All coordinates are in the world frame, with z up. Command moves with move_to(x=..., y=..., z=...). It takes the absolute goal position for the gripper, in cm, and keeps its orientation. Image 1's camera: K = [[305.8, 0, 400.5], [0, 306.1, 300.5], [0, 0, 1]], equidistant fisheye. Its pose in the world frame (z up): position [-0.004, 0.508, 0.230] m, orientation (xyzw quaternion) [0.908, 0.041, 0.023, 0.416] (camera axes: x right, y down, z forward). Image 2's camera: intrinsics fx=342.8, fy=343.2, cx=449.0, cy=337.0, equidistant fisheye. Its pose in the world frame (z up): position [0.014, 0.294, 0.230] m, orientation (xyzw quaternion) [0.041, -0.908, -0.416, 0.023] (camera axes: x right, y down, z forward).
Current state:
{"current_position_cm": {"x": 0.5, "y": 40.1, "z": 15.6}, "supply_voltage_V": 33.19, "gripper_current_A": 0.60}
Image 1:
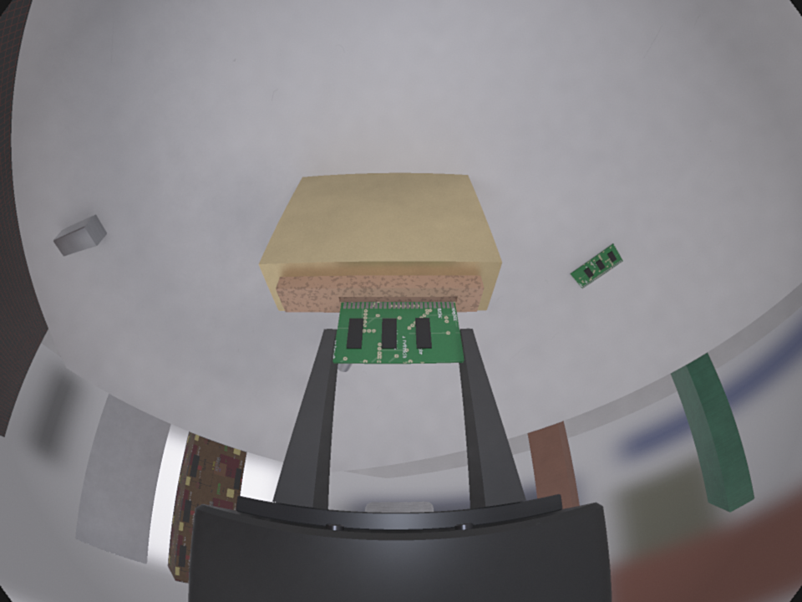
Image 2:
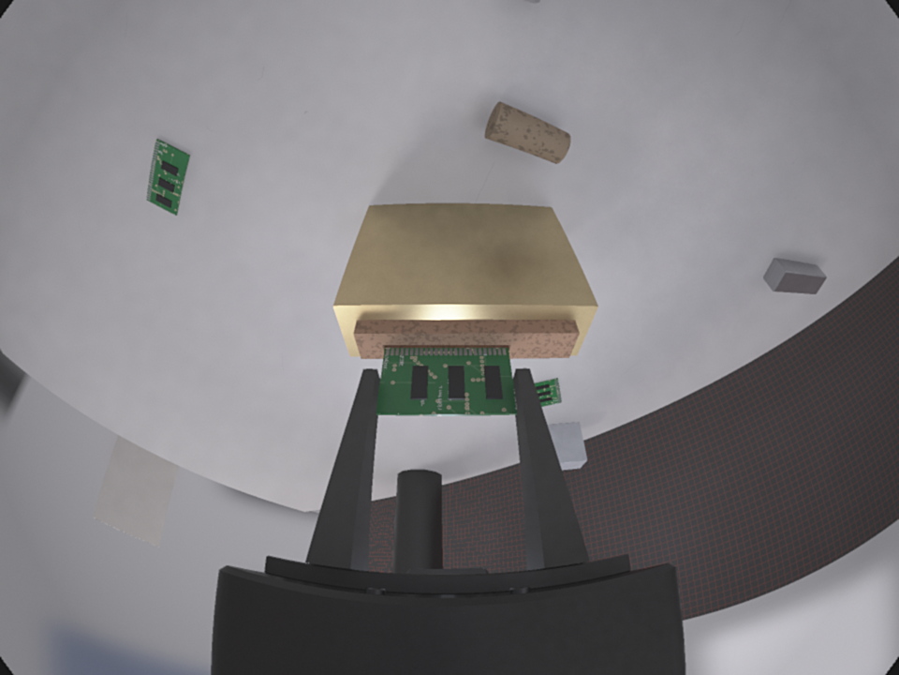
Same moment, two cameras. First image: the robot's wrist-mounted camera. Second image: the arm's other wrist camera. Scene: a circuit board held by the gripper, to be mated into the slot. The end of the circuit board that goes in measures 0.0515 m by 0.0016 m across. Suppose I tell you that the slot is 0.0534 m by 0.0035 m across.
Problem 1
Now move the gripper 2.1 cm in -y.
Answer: move_to(x=0.5, y=38.0, z=15.6)
